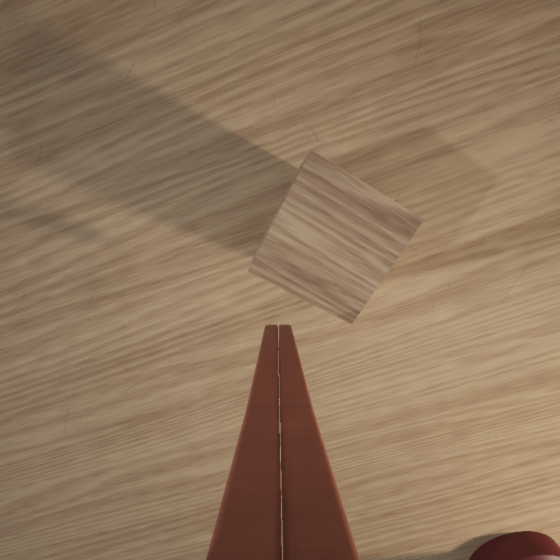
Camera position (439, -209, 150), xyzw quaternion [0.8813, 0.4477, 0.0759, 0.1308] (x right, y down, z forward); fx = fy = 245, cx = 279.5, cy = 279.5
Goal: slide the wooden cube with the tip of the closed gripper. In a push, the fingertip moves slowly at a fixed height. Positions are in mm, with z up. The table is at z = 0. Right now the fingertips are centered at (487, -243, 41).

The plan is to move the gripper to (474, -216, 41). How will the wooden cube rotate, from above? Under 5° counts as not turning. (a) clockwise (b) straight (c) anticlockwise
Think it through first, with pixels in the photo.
The push goes from (278, 328) to (308, 276).
In the photo, it goes mostly up.
The center of mass is at (322, 237). Projected to the push's height, it's at (328, 242).
The push's line passes through the center of mass.
Pushing up, through the center of mass, slides it with almost no turn.
Answer: b

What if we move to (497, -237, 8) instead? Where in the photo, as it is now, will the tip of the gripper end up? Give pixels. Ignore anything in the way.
(294, 307)

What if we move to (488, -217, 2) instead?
(311, 276)

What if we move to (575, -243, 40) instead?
(365, 434)

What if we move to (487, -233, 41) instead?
(295, 315)

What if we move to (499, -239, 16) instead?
(295, 318)
